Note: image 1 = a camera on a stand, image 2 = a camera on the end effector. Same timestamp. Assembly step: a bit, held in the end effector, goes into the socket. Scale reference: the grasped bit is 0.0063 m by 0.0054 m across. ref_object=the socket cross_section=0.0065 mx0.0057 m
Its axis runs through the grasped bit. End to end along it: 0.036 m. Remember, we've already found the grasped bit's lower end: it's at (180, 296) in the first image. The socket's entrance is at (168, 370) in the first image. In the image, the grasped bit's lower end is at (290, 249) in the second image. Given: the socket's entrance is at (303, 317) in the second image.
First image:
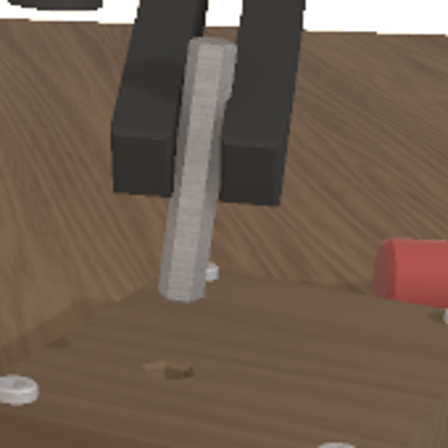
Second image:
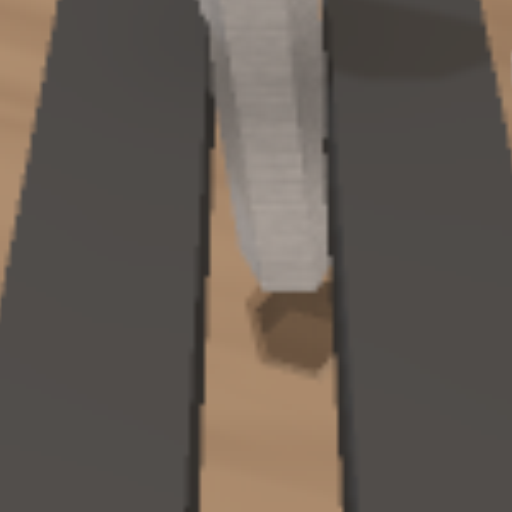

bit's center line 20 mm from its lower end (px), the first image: (198, 155)
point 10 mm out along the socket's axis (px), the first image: (173, 301)
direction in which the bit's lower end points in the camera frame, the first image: [-0.11, 0.94, 0.34]
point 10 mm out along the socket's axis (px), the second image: (305, 258)
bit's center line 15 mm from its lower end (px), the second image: (275, 133)
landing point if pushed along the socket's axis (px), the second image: (289, 314)
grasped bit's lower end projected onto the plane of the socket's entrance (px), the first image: (174, 371)
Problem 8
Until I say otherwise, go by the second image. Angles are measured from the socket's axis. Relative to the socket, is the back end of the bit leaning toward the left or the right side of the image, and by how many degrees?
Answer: Toward the left side, 3 degrees
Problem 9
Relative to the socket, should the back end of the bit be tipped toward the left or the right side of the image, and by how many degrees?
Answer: Toward the right side, 3 degrees
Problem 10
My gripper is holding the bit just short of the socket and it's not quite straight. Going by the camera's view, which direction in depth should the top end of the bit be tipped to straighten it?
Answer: Toward the camera
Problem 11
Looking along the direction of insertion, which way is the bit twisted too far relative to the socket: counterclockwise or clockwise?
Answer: counterclockwise
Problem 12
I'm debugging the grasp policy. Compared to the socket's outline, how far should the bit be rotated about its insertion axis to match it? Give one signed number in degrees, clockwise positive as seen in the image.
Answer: 15°
